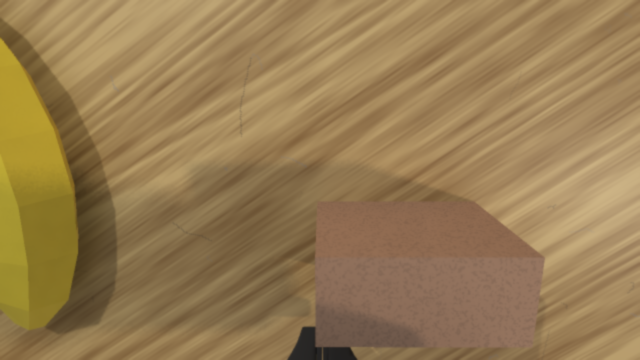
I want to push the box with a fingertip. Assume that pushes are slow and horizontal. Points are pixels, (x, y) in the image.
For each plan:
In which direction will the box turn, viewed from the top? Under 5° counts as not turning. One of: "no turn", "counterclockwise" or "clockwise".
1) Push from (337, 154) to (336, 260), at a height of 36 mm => counterclockwise
